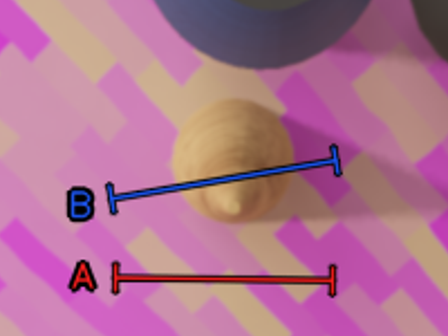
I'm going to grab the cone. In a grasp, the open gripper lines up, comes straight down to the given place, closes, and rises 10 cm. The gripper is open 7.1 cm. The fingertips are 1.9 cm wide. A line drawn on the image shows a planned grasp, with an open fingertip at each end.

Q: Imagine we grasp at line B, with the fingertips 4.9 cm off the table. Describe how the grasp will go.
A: It's held firmly, and lifts cleanly.
